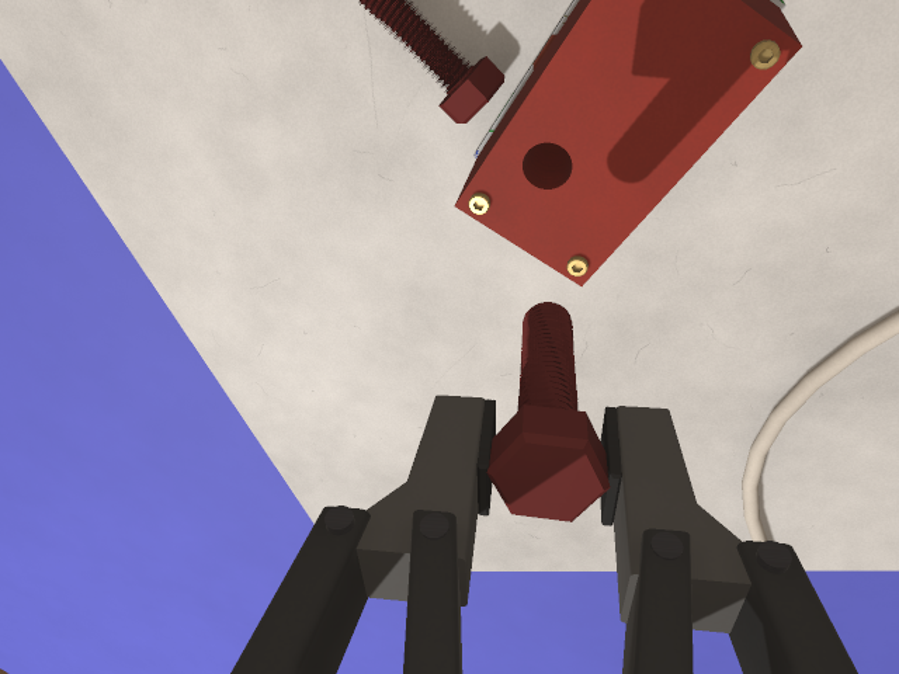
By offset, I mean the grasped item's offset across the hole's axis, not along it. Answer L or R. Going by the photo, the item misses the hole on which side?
R

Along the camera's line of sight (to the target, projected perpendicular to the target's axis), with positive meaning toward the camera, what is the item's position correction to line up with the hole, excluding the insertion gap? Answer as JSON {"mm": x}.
{"mm": 21}

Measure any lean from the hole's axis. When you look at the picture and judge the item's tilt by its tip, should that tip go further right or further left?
The tip should go further right.

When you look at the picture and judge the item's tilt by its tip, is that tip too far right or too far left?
The tip is too far left.

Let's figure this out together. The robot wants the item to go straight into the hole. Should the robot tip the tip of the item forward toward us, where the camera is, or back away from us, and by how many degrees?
Forward toward us, 9 degrees.

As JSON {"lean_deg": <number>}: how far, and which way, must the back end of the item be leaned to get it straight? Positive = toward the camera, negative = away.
{"lean_deg": -9}
